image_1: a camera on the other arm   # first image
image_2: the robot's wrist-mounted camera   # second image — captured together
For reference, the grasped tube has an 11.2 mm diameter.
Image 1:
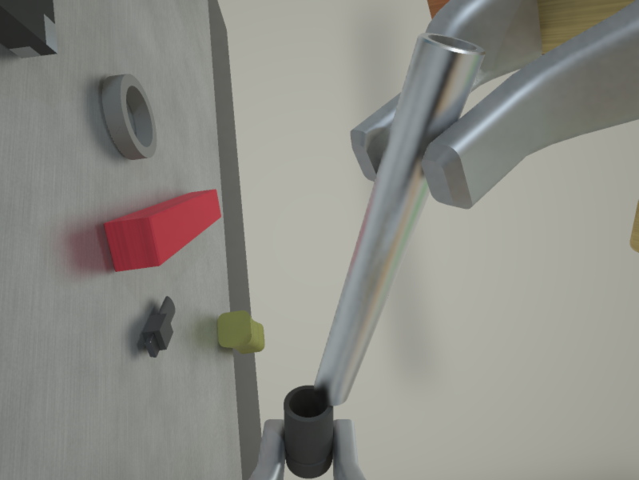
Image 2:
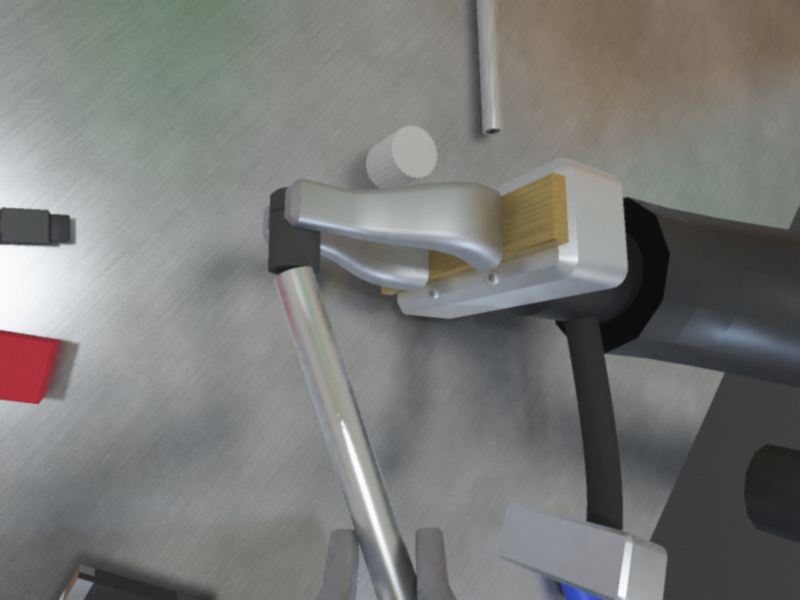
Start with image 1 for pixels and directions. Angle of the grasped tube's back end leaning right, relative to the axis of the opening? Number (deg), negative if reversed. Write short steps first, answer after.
Tip at (331, 388)
50 mm back along its center line: (373, 269)
If it were straight, that would be at (334, 238)
The difference has a component of 35.4 px right
At about 4.0 px/mm, that's 35.4 / 4.0 = 8.8 mm
Its back end leans asin(8.8 / 50) = 10° that way, so its tip points left
Answer: 10
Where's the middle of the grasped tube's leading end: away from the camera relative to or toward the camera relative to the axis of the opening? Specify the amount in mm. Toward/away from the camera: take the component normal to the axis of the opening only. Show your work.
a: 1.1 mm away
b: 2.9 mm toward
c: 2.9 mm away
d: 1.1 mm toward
Image 1: tip at (331, 388), opening at (308, 402)
Image 2: tip at (293, 274), opening at (294, 271)
Let g be the gap along the axis, d the offset away from image 1's camera, and s the offset to the right in image 1
s ≈ 7.0 mm
In image 1 it looks 3.7 mm out along the axis: 0.73 g + 0.68 d - 0.02 s = 3.7
In image 2 it looks 0.9 mm out along the axis: 0.98 g - 0.08 d - 0.2 s = 0.9
Solving: g = 2.6 mm, d = 2.9 mm
Answer: c
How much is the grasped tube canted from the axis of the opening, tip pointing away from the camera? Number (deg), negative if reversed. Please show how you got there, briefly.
If it were straight, the grasped tube would be seen about 49° from end-on
It's seen about 34° from end-on
Its back end leans 49 - 34 = 15° toward the camera, so its tip points away from the camera
Answer: 15
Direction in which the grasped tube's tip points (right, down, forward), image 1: [-0.18, 0.78, 0.60]
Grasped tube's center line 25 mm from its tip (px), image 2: (321, 357)
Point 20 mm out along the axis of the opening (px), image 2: (293, 338)
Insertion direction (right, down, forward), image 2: [-0.02, -0.99, 0.17]
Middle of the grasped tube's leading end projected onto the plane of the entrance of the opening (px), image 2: (293, 265)
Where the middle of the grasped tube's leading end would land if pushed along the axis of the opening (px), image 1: (331, 395)
